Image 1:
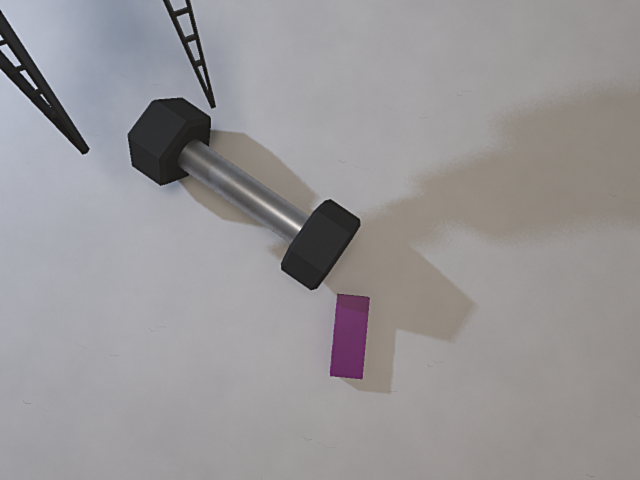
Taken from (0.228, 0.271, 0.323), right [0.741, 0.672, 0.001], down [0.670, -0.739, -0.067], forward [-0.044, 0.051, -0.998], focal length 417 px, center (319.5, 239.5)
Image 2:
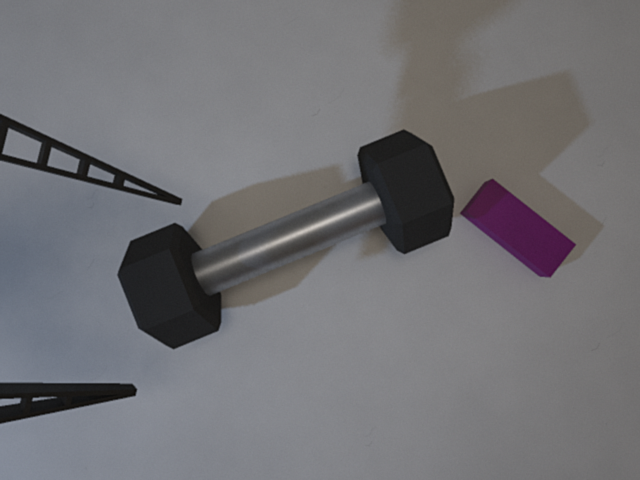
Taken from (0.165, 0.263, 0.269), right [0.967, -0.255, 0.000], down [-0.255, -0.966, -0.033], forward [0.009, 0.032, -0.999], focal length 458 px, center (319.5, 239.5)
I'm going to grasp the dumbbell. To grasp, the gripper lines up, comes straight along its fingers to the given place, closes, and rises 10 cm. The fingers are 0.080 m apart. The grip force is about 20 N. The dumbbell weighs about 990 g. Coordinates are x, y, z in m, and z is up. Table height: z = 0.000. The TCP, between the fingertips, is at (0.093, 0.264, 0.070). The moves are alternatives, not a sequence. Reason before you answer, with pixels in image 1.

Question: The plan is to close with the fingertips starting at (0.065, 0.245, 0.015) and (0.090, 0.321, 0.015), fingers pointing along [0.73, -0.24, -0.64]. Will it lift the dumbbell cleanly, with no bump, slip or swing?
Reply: Open fingertips: (135, 148) and (229, 96)
Their height above the table: 0.015 m
Way in: clear.
The fingers overlap it by 0.018 m from their tips.
They meet a corner or a slope.
That's too steep for friction to hold.
Answer: No.

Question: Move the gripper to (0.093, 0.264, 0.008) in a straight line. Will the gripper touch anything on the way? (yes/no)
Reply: Path of the gripper's tip: (150, 129) to (183, 156)
Height above the table: 0.070 m to 0.008 m
Nothing is in the way.
Answer: no
